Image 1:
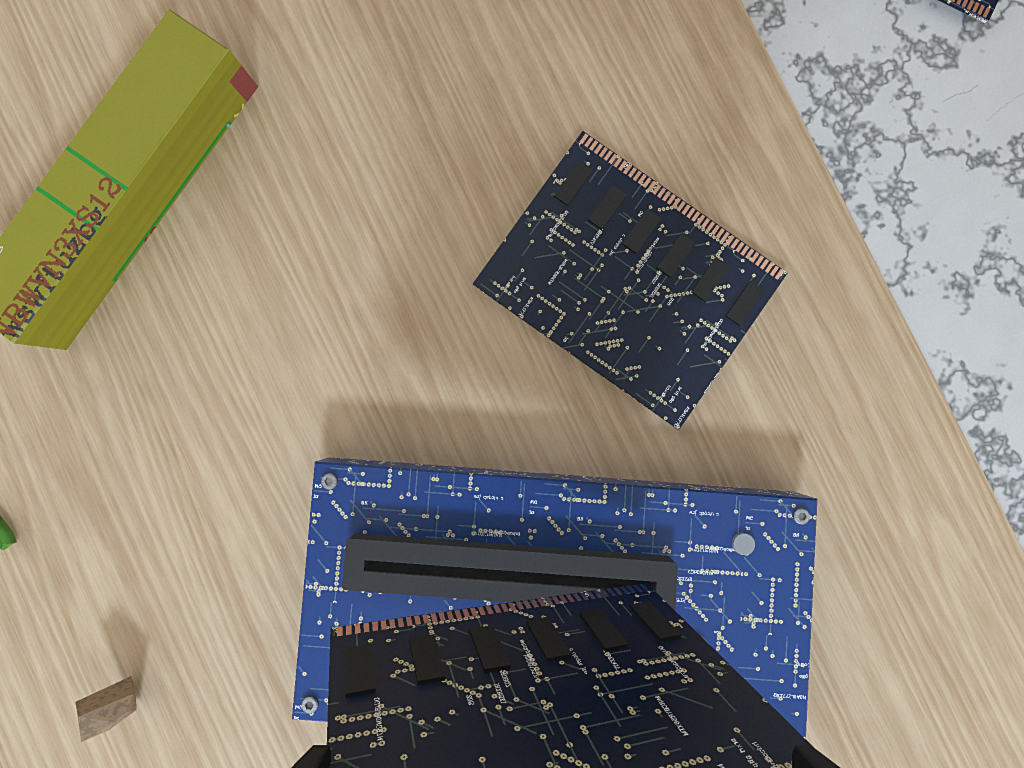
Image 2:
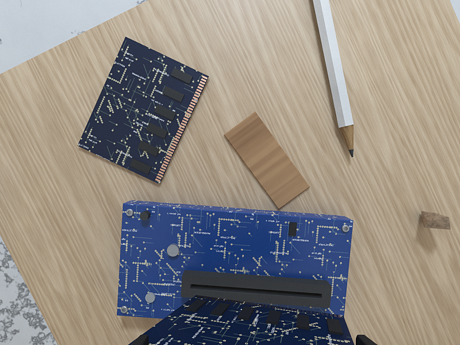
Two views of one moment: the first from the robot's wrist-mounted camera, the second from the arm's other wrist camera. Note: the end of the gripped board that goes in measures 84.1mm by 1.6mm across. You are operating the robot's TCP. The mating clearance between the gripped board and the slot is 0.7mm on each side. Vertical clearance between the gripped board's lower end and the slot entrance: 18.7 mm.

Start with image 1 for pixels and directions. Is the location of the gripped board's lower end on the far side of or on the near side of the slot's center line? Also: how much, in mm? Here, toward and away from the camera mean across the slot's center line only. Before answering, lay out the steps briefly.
Image 1: leading end at [502, 605], slot at [510, 576]
Image 2: leading end at [263, 305], slot at [256, 291]
Let g be the gap along the axis, d the offset away from image 1's camera, and s the offset to the right in image 1
s ≈ -2.2 mm
In image 1 it looks 7.1 mm out along the axis: 0.29 g + 0.96 d + 0.02 s = 7.1
In image 2 it looks 7.9 mm out along the axis: 0.48 g - 0.86 d - 0.18 s = 7.9
Solving: g = 18.8 mm, d = 1.8 mm
Answer: Far side, 1.8 mm
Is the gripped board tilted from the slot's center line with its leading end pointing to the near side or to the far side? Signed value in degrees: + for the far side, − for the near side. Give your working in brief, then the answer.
Leading end at [502, 605]
30 mm back along its center line: [541, 686]
If it were straight, that would be at [500, 659]
The difference has a component of 30.9 px to the far side
At about 4.99 px/mm, that's 30.9 / 4.99 = 6.2 mm
Its back end leans asin(6.2 / 30) = 12° that way, so its leading end points to the near side
Answer: -12
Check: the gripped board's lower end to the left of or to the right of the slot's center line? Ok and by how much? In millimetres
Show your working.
Leading end at [502, 605], slot at [510, 576]
Gap along the axis ≈ 18.7 mm
Pushed straight in, it lands at [502, 582]
Its miss has a component of 7.4 px left
Scale that way ≈ 3.43 px/mm
Offset = 7.4 / 3.43 = 2.2 mm
Answer: Left, 2.2 mm
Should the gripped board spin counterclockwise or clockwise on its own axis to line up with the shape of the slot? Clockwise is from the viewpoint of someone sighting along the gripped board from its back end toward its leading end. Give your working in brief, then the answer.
Across its leading end, its midline runs from [339, 628] to [640, 586]
Matched to the slot, that would run from [339, 617] to [638, 595]
So it's rolled about 4° counterclockwise
Answer: Clockwise
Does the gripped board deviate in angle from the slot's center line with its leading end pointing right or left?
Left
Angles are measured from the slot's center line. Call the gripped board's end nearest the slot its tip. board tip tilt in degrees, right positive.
-17
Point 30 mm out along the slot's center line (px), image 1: [510, 615]
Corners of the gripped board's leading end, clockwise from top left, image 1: [339, 625], [640, 583], [639, 588], [339, 631]
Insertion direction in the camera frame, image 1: [0.00, 0.04, 1.00]
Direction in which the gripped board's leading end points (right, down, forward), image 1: [-0.29, -0.17, 0.94]
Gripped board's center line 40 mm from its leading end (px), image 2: [248, 338]
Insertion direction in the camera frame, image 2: [0.00, -0.04, 1.00]
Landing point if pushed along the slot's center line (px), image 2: [259, 288]
